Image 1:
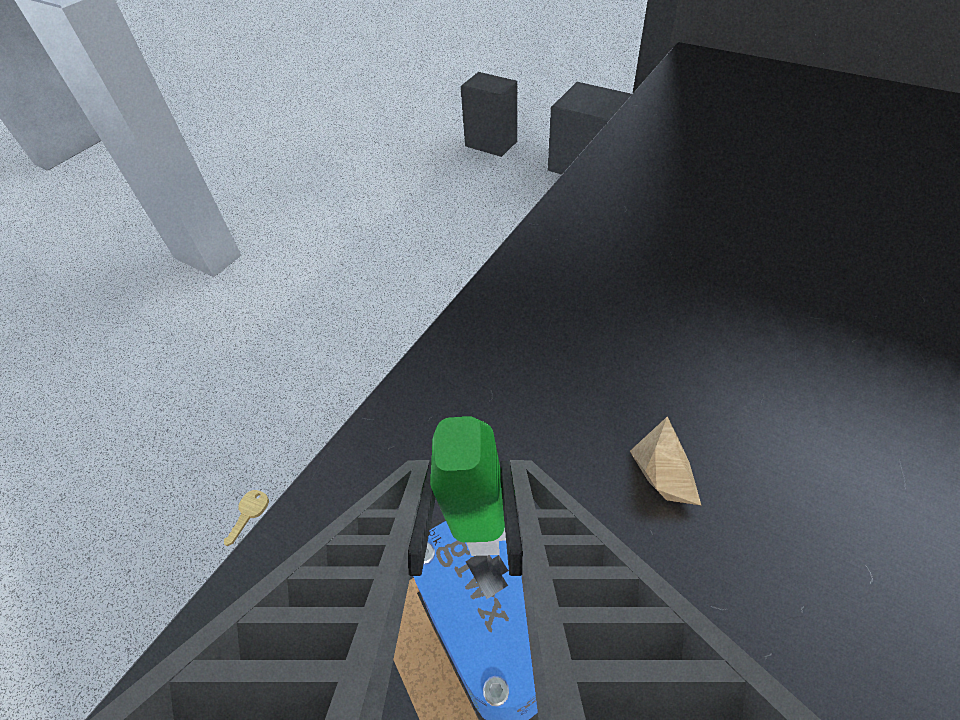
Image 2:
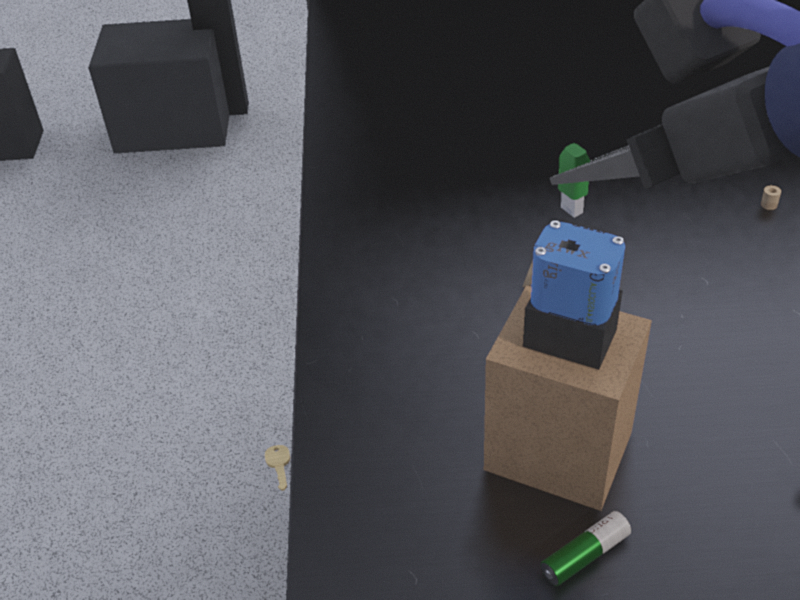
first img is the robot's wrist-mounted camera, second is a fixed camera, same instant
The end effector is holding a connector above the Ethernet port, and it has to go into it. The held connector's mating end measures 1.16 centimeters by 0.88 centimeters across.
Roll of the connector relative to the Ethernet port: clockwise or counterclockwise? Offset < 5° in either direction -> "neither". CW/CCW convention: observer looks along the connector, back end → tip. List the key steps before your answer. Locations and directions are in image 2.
Across its tip, its midline runs from (566, 213) to (577, 206)
Matched to the Ethernet port, that would run from (569, 215) to (574, 205)
So it's rolled about 30° clockwise
=> Clockwise
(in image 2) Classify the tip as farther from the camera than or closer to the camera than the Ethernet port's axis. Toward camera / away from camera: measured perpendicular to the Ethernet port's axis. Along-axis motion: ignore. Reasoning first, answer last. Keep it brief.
Image 2: tip at (571, 210), Ethernet port at (569, 245)
Image 1: tip at (485, 531), Ethernet port at (486, 573)
Let g be the gap along the axis, d the offset away from image 2's camera, and s the offset to the right in image 2
s ≈ -0.5 mm
In image 2 it looks 20.8 mm out along the axis: 0.76 g + 0.65 d = 20.8
In image 1 it looks 1.0 mm across the axis (right is positive): 0.78 d + 0.62 s = 1.0
Solving: g = 25.9 mm, d = 1.7 mm
=> Farther
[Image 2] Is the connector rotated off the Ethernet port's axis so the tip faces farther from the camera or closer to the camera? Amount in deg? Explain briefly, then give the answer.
If it were straight, the connector would be seen about 51° from end-on
It's seen about 47° from end-on
Its back end leans 51 - 47 = 4° closer to the camera, so its tip points farther from the camera
=> Farther, 4°
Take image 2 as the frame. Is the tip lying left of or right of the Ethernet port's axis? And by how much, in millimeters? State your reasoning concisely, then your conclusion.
Tip at (571, 210), Ethernet port at (569, 245)
Gap along the axis ≈ 26.1 mm
Pushed straight in, it lands at (568, 243)
Its miss has a component of 0.8 px left
Scale that way ≈ 1.68 px/mm
Offset = 0.8 / 1.68 = 0.5 mm
=> Left, 0.5 mm
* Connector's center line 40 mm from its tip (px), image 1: (461, 455)
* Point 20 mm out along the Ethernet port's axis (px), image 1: (483, 547)
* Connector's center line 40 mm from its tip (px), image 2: (574, 157)
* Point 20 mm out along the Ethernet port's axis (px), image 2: (571, 220)
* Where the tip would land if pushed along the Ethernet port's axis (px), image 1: (489, 567)
